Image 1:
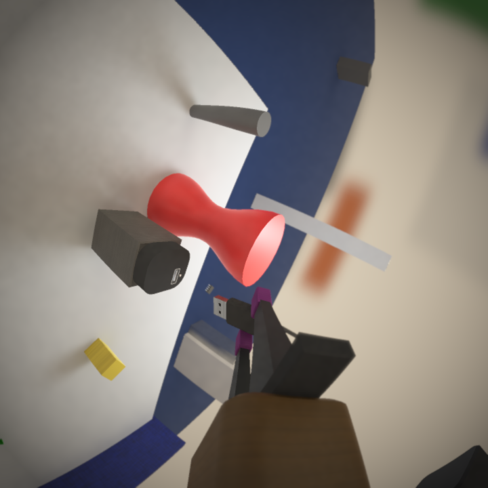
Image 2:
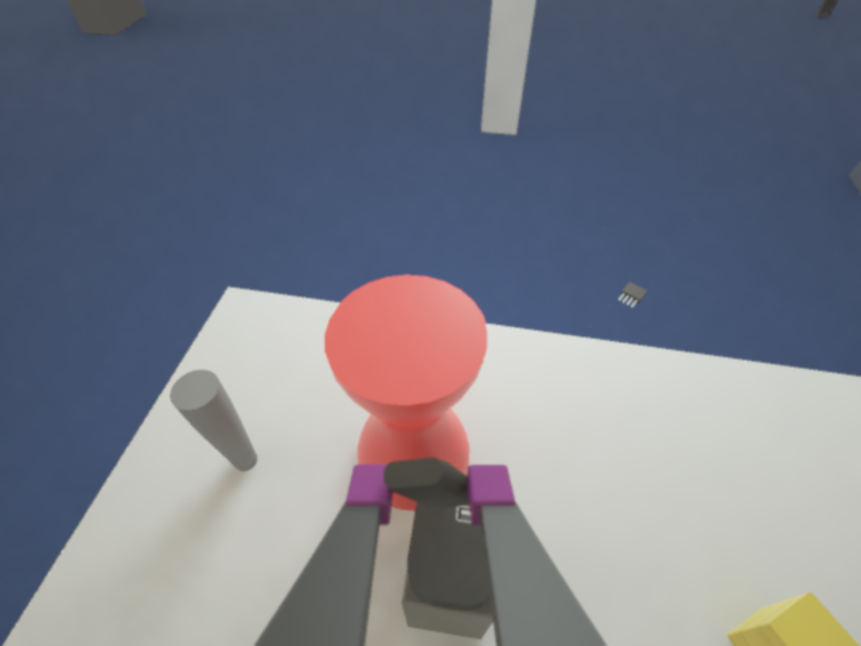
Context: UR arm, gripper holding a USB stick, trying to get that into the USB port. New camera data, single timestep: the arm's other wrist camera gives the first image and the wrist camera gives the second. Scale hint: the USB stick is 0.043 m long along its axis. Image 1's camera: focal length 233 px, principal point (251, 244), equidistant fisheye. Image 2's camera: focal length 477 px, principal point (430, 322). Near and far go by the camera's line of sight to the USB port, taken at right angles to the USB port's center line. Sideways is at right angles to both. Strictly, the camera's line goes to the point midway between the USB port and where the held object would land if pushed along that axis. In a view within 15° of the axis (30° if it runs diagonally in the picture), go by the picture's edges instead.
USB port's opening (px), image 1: (175, 276)
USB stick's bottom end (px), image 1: (216, 304)
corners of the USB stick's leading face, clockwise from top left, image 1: (213, 296), (218, 294), (218, 311), (213, 313)
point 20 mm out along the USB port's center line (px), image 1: (194, 290)
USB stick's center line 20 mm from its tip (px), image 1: (239, 314)
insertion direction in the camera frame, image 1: [-0.83, -0.43, 0.35]
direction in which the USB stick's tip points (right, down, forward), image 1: [-0.79, -0.15, 0.59]
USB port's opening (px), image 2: (473, 515)
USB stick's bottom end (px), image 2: (459, 498)
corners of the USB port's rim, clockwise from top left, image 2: (458, 506), (489, 511), (488, 523), (457, 519)
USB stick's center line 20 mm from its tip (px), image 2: (440, 488)
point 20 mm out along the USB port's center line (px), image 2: (477, 497)
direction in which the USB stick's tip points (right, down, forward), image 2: [0.32, 0.46, 0.83]
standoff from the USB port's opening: 45 mm
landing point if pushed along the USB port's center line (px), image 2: (454, 539)
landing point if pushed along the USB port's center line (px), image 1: (168, 270)
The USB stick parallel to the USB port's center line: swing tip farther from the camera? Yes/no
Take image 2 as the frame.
no
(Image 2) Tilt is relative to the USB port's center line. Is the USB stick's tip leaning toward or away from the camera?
It's leaning away from the camera.
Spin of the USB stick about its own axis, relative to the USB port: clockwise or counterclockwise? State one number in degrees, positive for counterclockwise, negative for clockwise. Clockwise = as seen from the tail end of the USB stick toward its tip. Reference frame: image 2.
8
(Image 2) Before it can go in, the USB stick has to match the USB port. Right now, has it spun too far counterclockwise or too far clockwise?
counterclockwise
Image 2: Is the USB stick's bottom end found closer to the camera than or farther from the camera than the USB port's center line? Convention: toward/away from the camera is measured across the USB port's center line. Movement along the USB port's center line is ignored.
closer
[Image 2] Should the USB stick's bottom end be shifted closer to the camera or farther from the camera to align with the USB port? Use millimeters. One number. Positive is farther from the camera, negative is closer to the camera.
11
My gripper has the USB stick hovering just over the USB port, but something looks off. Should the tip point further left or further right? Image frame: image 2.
Further left.
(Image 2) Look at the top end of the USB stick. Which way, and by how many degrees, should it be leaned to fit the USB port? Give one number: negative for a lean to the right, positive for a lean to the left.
-16°
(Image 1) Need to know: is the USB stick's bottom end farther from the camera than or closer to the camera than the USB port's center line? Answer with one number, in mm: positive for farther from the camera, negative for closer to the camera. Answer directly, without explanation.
-12
